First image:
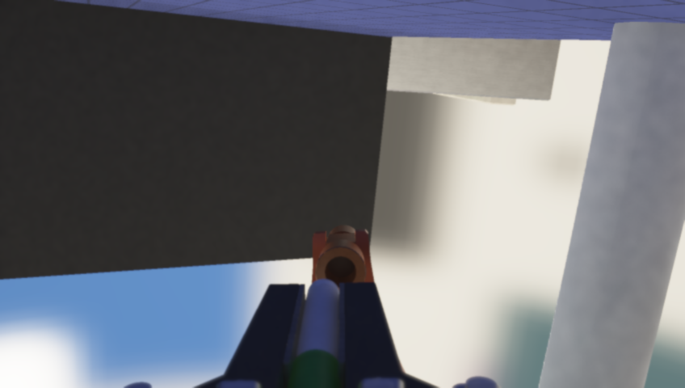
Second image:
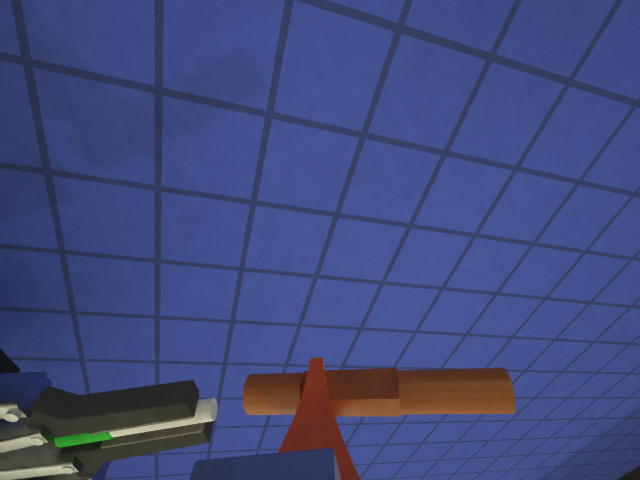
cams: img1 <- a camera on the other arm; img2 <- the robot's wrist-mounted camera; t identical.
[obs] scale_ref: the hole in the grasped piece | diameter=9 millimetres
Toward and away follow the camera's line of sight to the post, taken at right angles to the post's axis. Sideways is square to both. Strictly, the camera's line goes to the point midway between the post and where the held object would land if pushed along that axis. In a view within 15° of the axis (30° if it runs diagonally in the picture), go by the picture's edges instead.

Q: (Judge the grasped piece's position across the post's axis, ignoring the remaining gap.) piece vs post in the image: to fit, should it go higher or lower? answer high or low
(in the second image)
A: low
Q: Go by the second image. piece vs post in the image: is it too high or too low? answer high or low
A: high
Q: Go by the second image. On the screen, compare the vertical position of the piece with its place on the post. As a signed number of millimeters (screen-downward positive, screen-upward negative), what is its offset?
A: -3.2 mm
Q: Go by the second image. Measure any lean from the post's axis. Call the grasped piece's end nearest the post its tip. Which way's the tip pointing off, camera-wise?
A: Away from the camera.
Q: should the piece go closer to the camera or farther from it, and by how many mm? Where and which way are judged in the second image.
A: farther from the camera, 3.1 mm
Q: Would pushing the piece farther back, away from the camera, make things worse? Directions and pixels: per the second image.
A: No
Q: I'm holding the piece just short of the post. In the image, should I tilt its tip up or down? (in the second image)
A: Down
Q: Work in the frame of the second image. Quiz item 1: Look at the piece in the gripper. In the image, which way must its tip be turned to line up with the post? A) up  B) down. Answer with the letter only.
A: B
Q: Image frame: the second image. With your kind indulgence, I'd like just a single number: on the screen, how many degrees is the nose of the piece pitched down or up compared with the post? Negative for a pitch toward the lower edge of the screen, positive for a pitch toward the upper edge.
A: +7.6°
